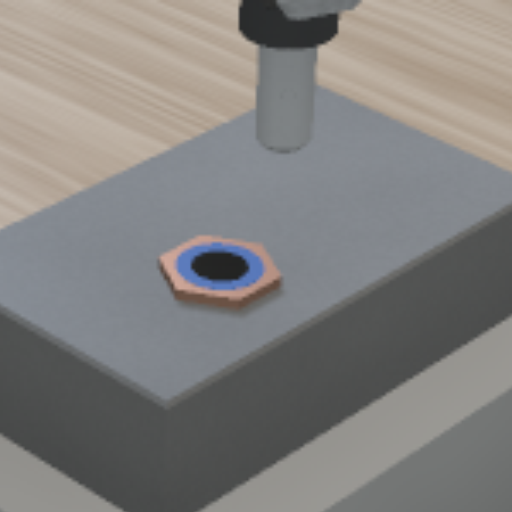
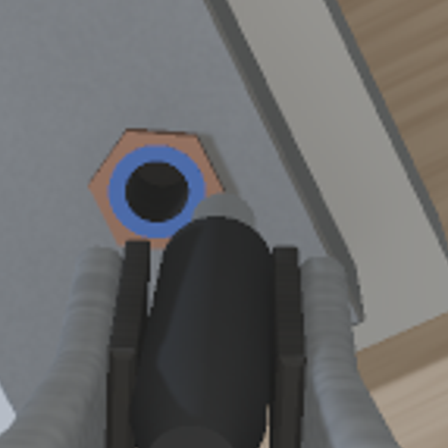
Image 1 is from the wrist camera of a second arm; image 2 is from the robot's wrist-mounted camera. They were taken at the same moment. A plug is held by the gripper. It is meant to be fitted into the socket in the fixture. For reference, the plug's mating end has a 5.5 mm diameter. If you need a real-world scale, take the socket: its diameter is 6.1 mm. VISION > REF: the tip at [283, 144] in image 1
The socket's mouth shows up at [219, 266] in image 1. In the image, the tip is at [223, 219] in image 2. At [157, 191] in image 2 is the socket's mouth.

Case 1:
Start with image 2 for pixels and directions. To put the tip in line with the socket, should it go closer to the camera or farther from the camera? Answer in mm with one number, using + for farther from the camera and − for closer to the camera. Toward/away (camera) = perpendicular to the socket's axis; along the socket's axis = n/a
3.5
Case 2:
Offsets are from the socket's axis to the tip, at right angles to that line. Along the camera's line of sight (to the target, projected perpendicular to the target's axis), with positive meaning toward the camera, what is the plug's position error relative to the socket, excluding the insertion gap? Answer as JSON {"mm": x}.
{"mm": 3.5}
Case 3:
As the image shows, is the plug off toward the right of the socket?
Yes
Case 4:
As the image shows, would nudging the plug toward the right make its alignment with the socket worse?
Yes
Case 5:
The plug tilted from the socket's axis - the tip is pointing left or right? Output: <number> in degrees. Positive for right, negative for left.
2
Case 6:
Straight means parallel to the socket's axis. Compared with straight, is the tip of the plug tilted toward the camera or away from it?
The tip is tilted 2° toward the camera.
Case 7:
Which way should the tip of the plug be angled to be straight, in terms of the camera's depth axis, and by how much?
Away from the camera, 2°
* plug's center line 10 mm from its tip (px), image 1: [288, 39]
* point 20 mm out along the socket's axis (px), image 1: [232, 78]
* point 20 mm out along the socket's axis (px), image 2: [145, 268]
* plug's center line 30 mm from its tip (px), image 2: [203, 378]
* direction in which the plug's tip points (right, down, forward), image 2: [0.05, -0.21, 0.98]
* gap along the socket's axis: 16.2 mm
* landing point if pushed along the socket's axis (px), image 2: [225, 162]
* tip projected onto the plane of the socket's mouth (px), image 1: [270, 294]
